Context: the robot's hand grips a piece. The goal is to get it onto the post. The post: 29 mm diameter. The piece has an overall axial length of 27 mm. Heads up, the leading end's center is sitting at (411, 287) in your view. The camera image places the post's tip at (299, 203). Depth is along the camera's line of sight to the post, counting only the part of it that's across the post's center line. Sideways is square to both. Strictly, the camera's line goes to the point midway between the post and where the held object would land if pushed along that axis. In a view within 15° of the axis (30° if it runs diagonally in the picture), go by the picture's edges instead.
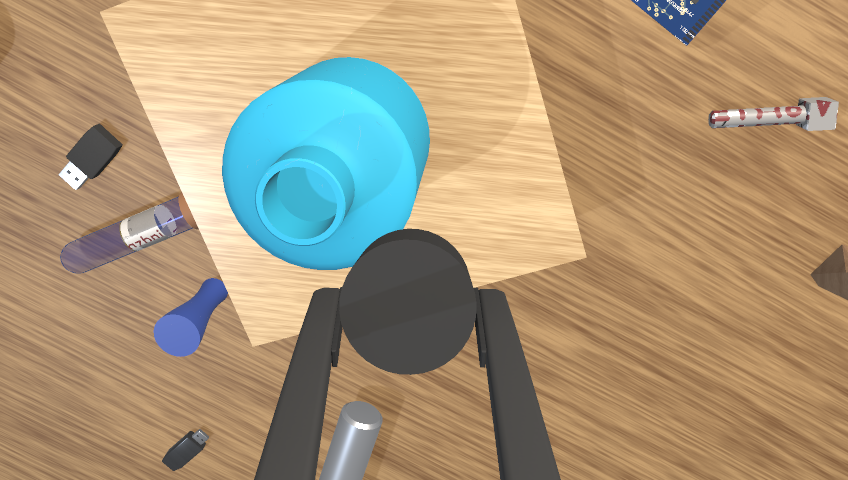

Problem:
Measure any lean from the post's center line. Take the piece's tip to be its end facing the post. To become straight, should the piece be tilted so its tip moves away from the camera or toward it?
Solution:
It should be tilted so its tip moves toward the camera.
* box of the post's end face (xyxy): [256, 160, 343, 244]
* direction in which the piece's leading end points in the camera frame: [0.02, -0.11, 0.99]
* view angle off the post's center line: 23.1°
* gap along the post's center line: 23.3 mm
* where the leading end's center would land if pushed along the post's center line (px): (418, 257)
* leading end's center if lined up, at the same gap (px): (279, 229)
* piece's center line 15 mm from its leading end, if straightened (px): (405, 311)
